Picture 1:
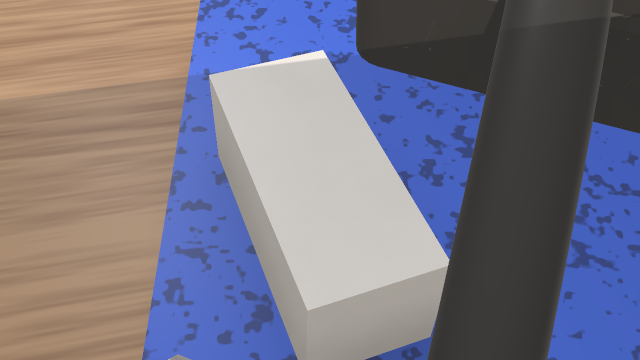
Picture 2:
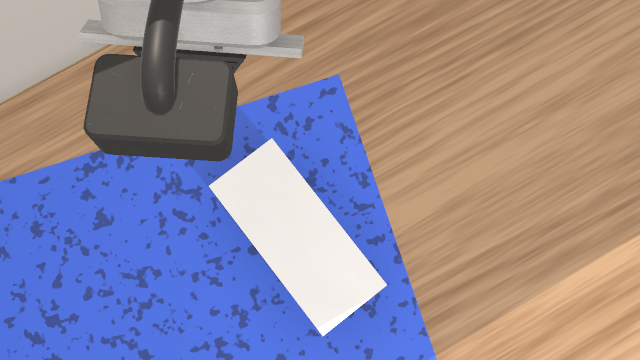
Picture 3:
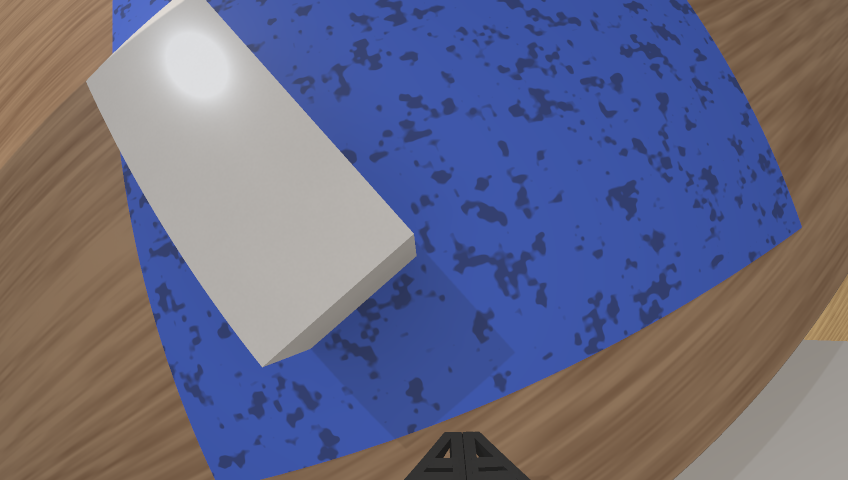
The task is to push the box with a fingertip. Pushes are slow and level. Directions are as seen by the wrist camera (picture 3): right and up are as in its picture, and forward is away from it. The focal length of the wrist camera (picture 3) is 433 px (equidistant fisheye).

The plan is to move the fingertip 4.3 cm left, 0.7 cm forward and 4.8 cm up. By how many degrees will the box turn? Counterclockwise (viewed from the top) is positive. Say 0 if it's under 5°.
0
